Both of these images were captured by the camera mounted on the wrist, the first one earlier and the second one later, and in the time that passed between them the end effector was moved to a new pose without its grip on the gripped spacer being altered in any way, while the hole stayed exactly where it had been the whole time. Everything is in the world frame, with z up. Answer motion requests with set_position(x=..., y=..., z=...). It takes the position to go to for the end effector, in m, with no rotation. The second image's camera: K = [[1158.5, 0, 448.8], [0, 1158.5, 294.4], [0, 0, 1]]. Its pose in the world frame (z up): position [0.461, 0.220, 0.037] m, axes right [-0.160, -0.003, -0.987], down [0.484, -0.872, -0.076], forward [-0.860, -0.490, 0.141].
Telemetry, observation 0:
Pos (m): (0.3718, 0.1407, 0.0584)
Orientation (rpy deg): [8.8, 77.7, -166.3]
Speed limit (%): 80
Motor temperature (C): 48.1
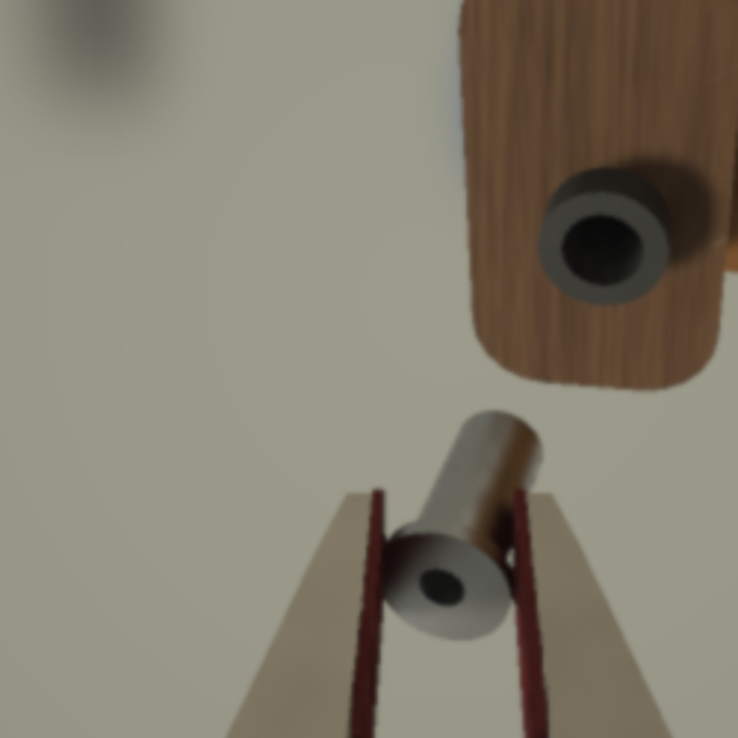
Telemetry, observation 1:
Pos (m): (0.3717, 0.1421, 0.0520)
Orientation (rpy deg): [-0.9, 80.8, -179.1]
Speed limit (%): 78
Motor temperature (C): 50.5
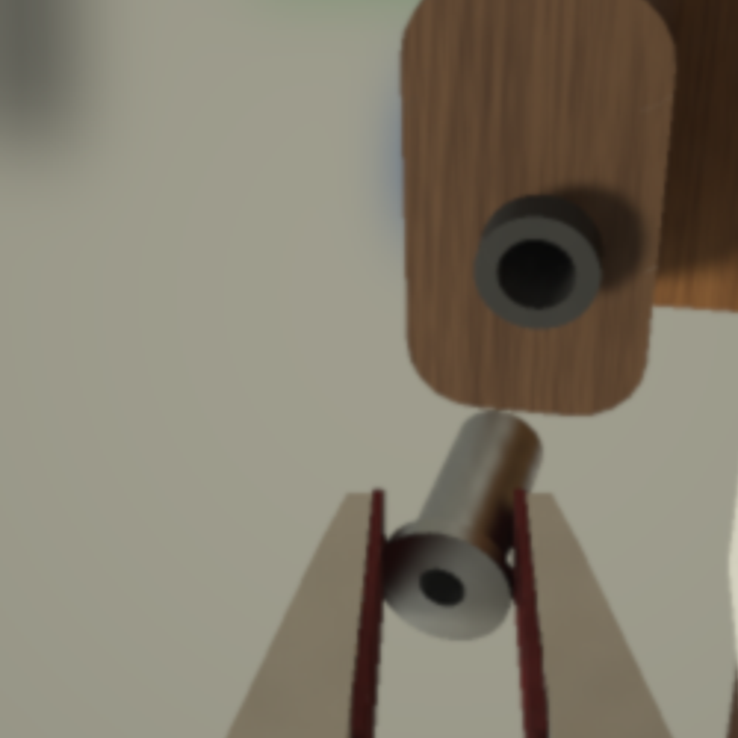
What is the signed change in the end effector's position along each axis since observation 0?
(-0.0001, 0.0014, -0.0064)
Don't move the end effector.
set_position(x=0.3717, y=0.1421, z=0.0520)
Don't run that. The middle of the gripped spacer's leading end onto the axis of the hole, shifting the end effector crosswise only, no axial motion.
set_position(x=0.3717, y=0.1411, z=0.0520)
